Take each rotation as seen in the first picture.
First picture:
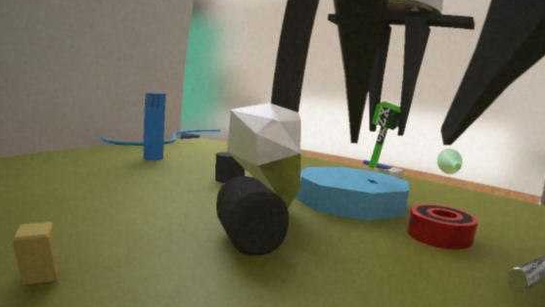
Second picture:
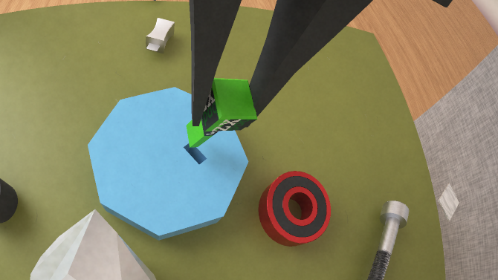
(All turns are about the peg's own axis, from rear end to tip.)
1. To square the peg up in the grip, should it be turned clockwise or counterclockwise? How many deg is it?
7 deg clockwise
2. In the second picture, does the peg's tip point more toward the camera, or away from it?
away
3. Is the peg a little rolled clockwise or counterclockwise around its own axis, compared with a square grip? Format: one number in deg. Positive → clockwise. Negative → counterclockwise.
-7
